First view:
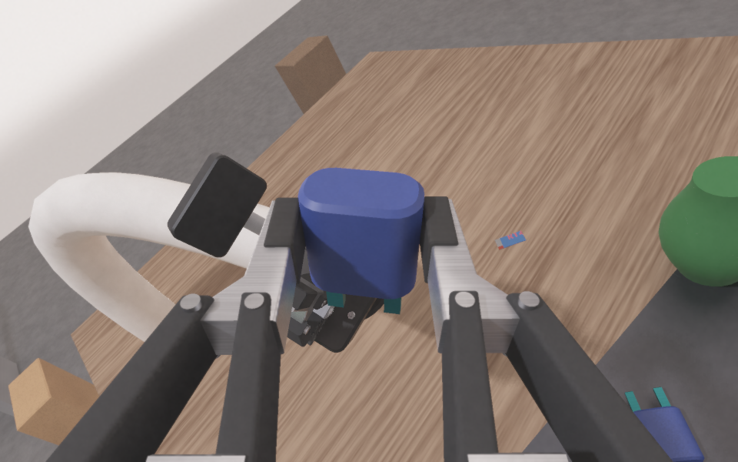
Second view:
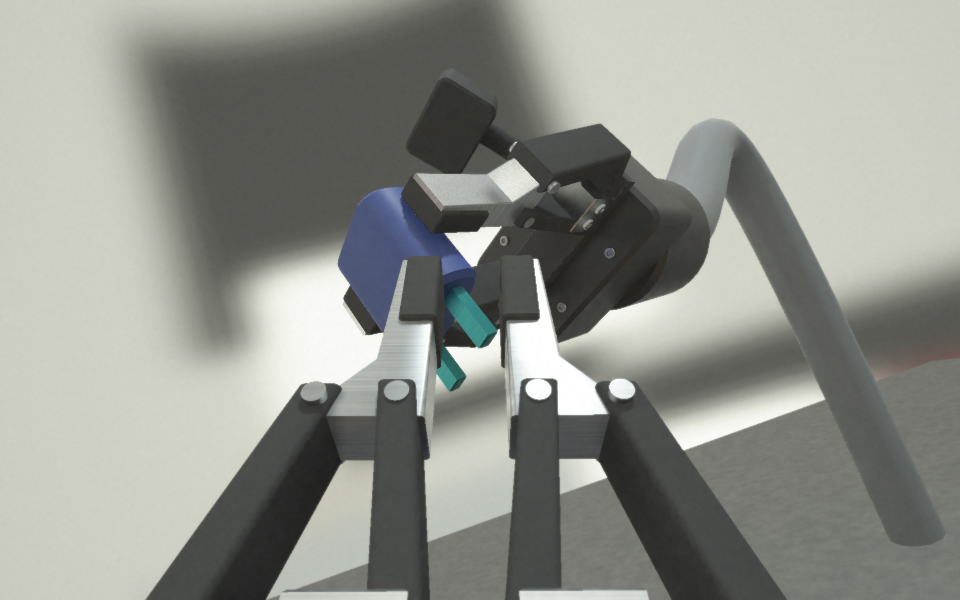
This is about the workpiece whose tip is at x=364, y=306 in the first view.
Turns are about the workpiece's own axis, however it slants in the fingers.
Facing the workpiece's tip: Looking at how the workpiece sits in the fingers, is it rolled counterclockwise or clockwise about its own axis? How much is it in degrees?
Counterclockwise, 9°
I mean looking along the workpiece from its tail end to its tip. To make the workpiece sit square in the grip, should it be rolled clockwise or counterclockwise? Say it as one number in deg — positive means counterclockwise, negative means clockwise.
9
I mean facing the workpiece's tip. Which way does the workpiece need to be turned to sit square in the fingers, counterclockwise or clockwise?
Clockwise
